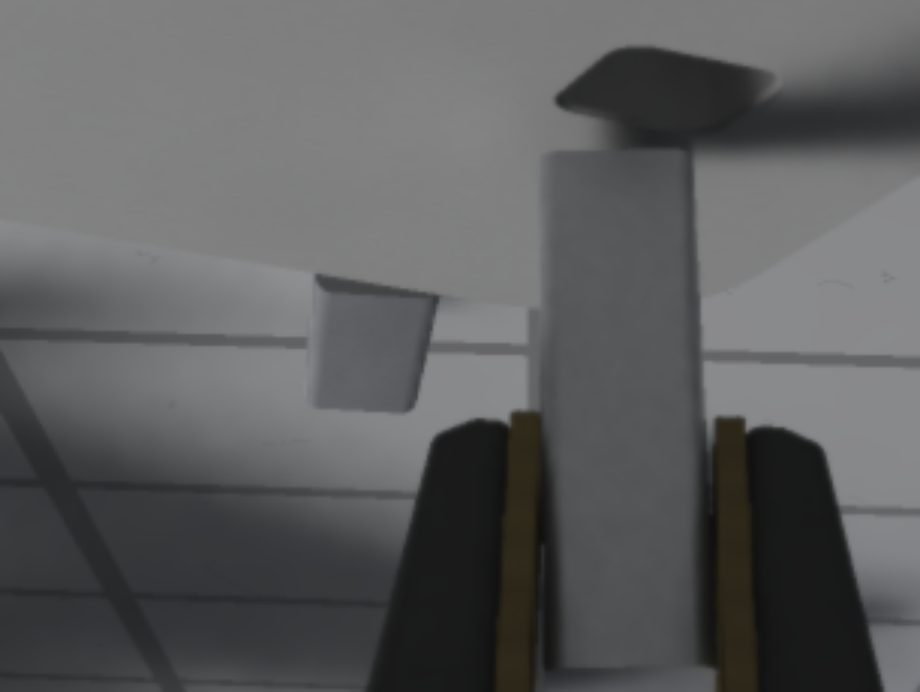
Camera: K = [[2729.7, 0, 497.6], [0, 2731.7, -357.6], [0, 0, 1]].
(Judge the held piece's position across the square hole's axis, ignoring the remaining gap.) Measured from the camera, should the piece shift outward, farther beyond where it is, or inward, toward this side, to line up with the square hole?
Inward

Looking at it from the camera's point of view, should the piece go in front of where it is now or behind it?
front

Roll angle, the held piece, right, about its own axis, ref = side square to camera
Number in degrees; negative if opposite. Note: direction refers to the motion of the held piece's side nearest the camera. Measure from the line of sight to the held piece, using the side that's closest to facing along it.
+1

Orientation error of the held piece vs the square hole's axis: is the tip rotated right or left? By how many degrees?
Left, 2 deg

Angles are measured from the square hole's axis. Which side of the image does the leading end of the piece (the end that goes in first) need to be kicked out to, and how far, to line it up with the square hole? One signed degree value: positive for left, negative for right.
-2°

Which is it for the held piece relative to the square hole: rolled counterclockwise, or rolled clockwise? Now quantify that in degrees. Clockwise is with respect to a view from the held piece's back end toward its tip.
Counterclockwise, 25 deg

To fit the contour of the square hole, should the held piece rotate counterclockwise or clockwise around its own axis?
Clockwise

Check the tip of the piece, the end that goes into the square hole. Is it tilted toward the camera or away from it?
Away from it

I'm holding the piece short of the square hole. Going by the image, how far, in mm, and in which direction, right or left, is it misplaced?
2.8 mm, left

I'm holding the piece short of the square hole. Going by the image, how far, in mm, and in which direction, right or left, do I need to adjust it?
2.8 mm, right
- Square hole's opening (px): (667, 92)
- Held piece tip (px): (614, 181)
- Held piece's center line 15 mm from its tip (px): (623, 454)
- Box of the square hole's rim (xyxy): [549, 43, 788, 137]
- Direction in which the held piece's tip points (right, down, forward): [0.00, -0.82, 0.57]
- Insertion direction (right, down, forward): [0.04, -0.85, 0.52]
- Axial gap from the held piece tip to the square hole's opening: 3.2 mm
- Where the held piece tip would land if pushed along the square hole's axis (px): (615, 127)
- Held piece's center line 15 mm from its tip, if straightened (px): (611, 459)
